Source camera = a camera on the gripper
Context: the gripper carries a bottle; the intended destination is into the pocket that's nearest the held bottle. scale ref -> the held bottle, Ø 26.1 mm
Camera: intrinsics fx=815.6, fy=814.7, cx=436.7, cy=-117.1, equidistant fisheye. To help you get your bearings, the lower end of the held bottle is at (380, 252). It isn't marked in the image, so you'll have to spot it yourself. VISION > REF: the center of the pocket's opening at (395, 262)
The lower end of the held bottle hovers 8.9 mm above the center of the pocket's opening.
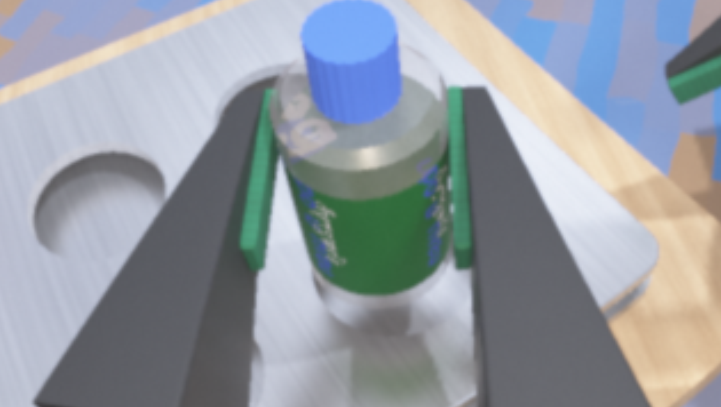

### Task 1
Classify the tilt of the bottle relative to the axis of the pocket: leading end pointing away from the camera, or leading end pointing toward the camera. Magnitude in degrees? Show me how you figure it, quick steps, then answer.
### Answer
Leading end at (380, 252)
50 mm back along its center line: (353, 69)
If it were straight, that would be at (353, 69)
The difference has a component of 0.0 px toward the camera
At about 5.08 px/mm, that's 0.0 / 5.08 = 0.0 mm
Its tail end leans asin(0.0 / 50) = 0° that way
Answer: 0 degrees
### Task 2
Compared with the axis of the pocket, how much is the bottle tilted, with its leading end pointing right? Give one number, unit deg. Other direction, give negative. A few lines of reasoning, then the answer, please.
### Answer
Leading end at (380, 252)
50 mm back along its center line: (353, 69)
If it were straight, that would be at (353, 69)
The difference has a component of 0.0 px right
At about 7.12 px/mm, that's 0.0 / 7.12 = 0.0 mm
Its tail end leans asin(0.0 / 50) = 0° that way
Answer: 0
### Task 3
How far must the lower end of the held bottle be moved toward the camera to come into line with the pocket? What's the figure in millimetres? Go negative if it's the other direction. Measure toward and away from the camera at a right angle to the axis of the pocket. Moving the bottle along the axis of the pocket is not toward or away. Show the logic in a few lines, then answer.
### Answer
Leading end at (380, 252), pocket at (395, 262)
Gap along the axis ≈ 8.9 mm
Pushed straight in, it lands at (384, 275)
Its miss has a component of 11.3 px toward the camera
Scale that way ≈ 4.32 px/mm
Offset = 11.3 / 4.32 = 2.6 mm
Answer: -2.6
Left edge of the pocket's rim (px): (311, 271)
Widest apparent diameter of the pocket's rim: 168 px
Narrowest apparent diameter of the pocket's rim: 139 px
